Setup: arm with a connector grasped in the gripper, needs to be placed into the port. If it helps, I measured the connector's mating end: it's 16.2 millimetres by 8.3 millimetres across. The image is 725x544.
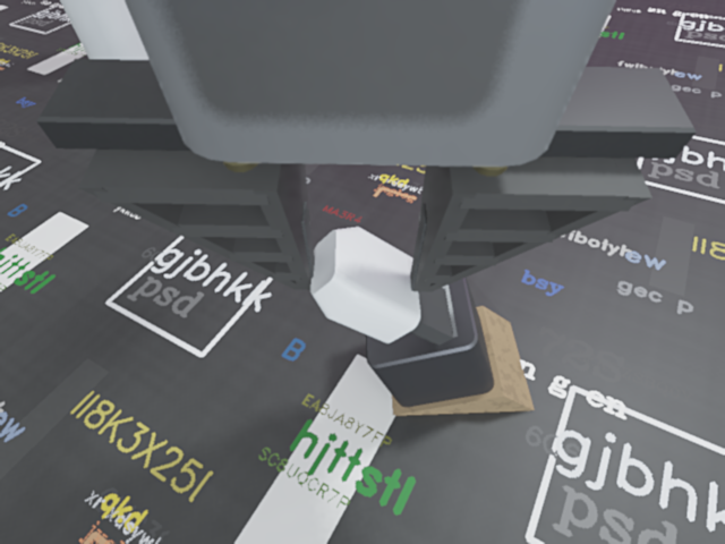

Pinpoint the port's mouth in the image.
[434, 313]
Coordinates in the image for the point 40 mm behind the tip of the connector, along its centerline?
[326, 262]
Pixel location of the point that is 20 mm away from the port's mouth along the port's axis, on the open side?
[415, 273]
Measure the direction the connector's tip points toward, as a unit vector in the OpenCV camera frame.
[0.77, 0.39, 0.51]
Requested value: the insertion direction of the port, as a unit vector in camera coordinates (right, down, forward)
[0.37, 0.61, 0.71]
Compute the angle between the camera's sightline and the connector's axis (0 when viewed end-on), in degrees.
48°
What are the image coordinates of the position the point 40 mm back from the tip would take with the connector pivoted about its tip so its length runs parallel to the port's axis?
[395, 224]
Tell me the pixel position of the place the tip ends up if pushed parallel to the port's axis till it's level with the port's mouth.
[442, 326]
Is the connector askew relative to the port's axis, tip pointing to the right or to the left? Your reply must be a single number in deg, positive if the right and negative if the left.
28
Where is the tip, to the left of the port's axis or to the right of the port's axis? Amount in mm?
right, 0.5 mm
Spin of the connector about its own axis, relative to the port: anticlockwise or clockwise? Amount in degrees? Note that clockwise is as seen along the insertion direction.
clockwise, 1°
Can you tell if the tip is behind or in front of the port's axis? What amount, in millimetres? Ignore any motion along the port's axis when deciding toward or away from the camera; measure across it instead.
in front, 5.4 mm
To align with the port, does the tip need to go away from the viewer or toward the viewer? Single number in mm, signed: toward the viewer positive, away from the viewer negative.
-5.4
